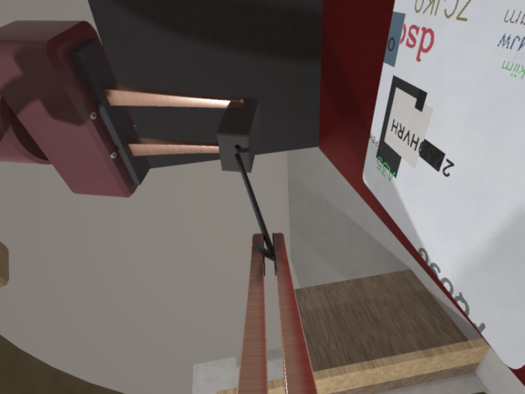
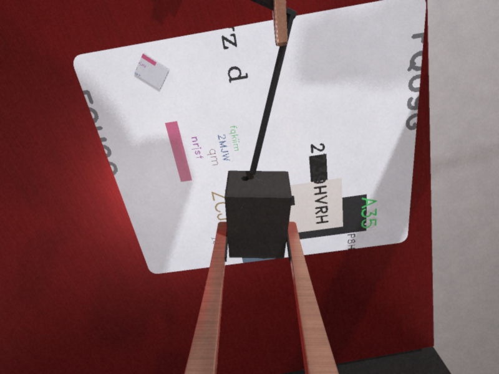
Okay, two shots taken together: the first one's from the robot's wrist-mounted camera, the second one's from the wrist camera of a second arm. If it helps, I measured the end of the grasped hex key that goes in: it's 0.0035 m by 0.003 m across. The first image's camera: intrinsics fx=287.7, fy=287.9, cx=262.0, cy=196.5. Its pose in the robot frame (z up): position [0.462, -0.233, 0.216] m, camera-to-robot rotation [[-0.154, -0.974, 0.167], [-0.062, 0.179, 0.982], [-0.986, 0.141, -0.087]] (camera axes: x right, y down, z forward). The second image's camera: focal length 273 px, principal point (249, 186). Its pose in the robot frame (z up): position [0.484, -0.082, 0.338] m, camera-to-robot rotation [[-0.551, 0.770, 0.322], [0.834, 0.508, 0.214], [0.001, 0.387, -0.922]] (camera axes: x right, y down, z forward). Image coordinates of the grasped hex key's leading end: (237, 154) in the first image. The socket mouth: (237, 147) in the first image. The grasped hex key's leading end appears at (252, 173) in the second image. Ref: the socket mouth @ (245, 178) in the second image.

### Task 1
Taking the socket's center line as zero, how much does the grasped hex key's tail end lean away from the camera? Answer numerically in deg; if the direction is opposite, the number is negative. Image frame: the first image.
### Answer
+6
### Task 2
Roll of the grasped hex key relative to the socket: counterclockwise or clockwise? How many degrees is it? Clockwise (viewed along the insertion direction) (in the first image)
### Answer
Hard to tell from this view: somewhere between 1° counterclockwise and 43° counterclockwise. I'd look again from closer, or from another side.
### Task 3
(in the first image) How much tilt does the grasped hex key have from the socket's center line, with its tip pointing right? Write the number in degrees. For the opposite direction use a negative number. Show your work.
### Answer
Tip at (237, 154)
50 mm back along its center line: (261, 222)
If it were straight, that would be at (219, 214)
The difference has a component of 43.2 px right
At about 1.85 px/mm, that's 43.2 / 1.85 = 23.4 mm
Its tail end leans asin(23.4 / 50) = 28° that way, so its tip points left
So: -28
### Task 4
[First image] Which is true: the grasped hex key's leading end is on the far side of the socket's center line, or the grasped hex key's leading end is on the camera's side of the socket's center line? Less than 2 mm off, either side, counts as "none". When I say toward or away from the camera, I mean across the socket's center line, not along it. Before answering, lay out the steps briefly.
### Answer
The first image: tip at (237, 154), socket at (237, 147)
The second image: tip at (252, 173), socket at (245, 178)
Let g be the gap along the axis, d the offset away from the first image's camera, and s the offset to the right in the first image
s ≈ 0.9 mm
In the first image it looks 4.5 mm out along the axis: 0.63 g + 0.78 d = 4.5
In the second image it looks 2.1 mm out along the axis: 0.79 g - 0.21 d + 0.57 s = 2.1
Solving: g = 2.9 mm, d = 3.4 mm
So: far side
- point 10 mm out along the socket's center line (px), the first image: (234, 157)
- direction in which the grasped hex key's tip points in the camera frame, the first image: [-0.31, -0.82, 0.48]
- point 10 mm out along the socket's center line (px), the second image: (244, 161)
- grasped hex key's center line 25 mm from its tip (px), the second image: (264, 122)
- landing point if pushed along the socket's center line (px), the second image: (252, 178)
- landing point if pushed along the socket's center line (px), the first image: (238, 151)
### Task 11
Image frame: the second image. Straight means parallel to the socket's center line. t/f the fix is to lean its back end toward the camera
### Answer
true
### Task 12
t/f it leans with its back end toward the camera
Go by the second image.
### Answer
false
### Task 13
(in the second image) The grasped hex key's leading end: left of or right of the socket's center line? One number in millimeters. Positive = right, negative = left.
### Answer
+3.5
